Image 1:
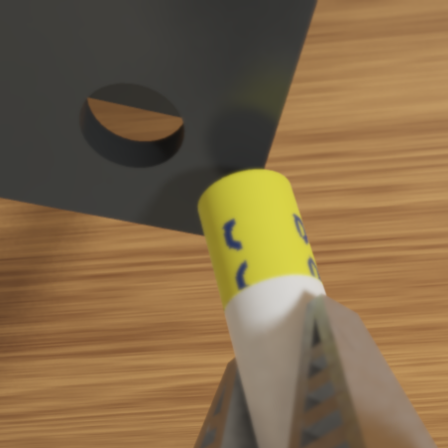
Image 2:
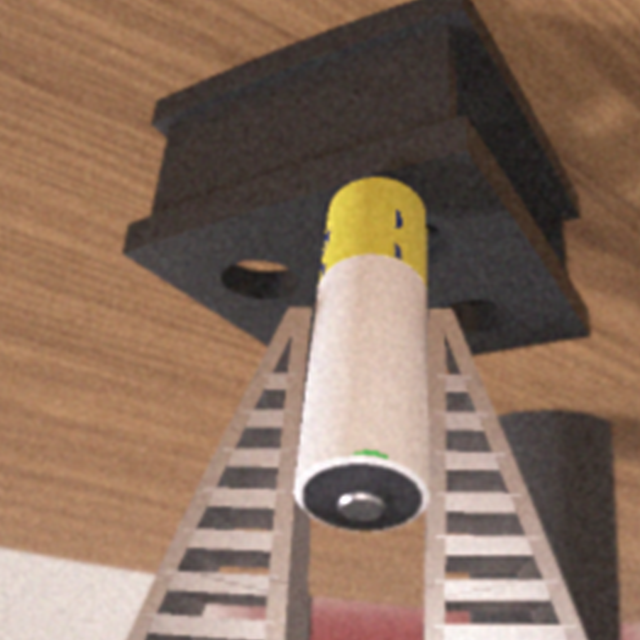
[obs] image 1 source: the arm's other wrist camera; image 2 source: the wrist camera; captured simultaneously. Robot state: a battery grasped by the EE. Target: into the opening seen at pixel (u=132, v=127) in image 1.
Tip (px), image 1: (244, 197)
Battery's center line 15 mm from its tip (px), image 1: (269, 283)
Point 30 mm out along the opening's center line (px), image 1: (99, 280)
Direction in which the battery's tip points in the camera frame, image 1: [-0.26, -0.86, 0.44]
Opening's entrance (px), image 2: (407, 245)
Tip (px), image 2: (377, 216)
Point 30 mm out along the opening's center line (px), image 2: (403, 410)
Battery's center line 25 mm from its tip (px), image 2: (370, 333)
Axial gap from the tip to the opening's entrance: 5.7 mm
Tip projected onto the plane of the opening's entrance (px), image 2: (378, 185)
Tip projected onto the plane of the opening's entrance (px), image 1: (245, 172)
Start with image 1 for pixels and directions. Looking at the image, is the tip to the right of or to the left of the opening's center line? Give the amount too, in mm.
17.6 mm right
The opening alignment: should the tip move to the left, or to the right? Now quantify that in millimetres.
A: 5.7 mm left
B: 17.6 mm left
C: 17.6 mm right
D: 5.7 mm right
B
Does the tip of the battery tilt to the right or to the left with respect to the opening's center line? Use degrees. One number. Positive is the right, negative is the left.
-17.6
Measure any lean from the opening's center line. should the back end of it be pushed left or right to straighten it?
left
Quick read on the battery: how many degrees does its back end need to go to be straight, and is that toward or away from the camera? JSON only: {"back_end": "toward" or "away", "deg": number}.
{"back_end": "toward", "deg": 11.4}
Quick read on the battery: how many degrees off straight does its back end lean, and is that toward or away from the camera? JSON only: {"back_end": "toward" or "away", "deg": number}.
{"back_end": "away", "deg": 11.4}
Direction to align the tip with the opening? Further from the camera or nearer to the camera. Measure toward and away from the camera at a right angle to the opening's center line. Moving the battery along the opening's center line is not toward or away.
Nearer
